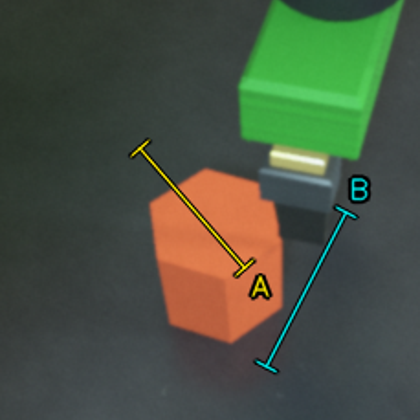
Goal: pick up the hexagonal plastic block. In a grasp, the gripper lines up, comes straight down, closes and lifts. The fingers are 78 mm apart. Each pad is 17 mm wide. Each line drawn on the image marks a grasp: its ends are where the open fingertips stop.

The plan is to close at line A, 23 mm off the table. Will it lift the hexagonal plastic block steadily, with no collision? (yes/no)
no
